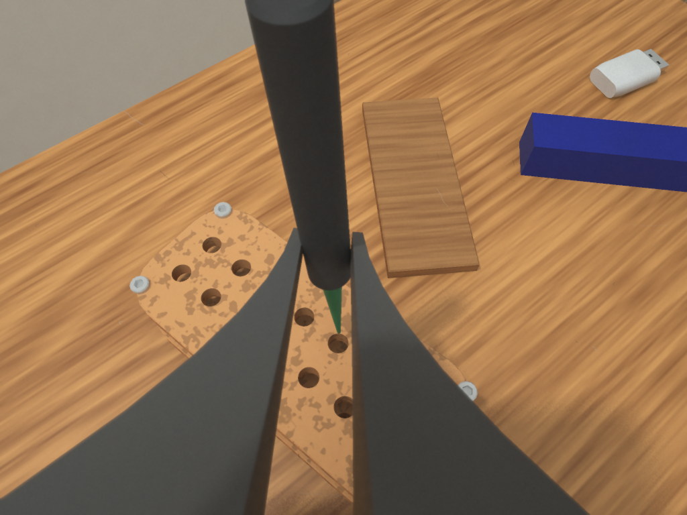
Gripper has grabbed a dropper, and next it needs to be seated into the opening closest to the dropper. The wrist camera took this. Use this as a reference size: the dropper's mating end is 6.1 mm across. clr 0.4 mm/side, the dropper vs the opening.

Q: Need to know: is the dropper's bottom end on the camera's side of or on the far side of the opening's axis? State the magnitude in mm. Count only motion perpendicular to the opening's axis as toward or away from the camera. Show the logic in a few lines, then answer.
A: Tip at (338, 331), opening at (338, 343)
Gap along the axis ≈ 8.4 mm
Pushed straight in, it lands at (338, 341)
Its miss has a component of 2.2 px away from the camera
Scale that way ≈ 2.93 px/mm
Offset = 2.2 / 2.93 = 0.8 mm
Final answer: far side, 0.8 mm

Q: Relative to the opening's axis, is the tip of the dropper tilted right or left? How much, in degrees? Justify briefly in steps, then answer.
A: Tip at (338, 331)
50 mm back along its center line: (327, 254)
If it were straight, that would be at (338, 253)
The difference has a component of 11.4 px left
At about 4.34 px/mm, that's 11.4 / 4.34 = 2.6 mm
Its rear end leans asin(2.6 / 50) = 3° that way, so its tip points right
Final answer: right, 3 deg

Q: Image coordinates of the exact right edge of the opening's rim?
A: (348, 343)

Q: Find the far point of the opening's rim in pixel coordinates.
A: (338, 333)

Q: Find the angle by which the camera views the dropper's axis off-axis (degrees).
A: 21 deg

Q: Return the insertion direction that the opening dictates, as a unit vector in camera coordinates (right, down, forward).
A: [-0.01, 0.48, 0.88]

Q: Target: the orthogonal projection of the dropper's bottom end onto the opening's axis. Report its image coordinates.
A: (338, 334)

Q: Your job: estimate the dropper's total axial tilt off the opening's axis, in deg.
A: 3 deg
